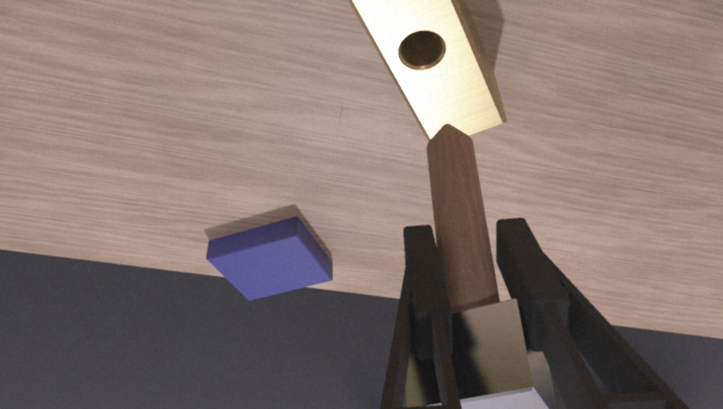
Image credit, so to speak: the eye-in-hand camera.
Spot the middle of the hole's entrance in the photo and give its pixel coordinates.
(421, 50)
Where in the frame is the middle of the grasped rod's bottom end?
(447, 127)
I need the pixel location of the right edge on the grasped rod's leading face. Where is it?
(452, 126)
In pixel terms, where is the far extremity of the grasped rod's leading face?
(447, 130)
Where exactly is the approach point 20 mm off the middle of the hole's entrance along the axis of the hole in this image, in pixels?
(428, 92)
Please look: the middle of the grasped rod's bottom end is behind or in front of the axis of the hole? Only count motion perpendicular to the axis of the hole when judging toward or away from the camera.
Behind
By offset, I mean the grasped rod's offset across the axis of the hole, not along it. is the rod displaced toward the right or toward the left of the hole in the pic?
toward the right
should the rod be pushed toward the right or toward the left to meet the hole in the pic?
toward the left
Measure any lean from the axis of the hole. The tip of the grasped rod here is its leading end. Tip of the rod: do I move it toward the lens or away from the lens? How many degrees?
Away from the lens, 2°
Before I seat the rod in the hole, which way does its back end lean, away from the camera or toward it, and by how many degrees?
Away from the camera, by 2 degrees.
